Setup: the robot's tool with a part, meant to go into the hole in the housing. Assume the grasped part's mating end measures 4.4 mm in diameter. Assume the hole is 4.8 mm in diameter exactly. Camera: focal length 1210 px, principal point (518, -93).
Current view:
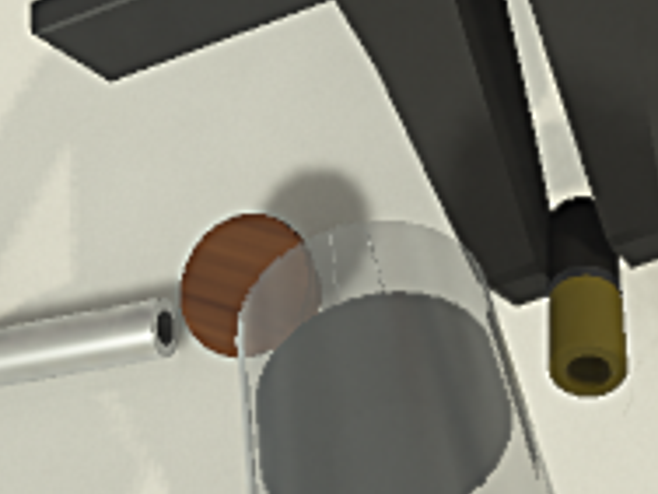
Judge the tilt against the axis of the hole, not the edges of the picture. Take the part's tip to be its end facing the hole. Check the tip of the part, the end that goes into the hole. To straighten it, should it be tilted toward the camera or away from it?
Toward the camera

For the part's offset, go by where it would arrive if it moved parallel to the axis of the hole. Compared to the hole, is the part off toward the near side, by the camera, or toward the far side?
Toward the near side, 16.6 mm.

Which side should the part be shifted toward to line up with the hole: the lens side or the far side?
the far side

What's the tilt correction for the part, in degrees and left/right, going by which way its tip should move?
15.3° right

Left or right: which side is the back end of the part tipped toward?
Right

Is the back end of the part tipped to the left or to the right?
right

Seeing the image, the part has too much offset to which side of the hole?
The left

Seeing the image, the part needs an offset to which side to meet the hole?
The right
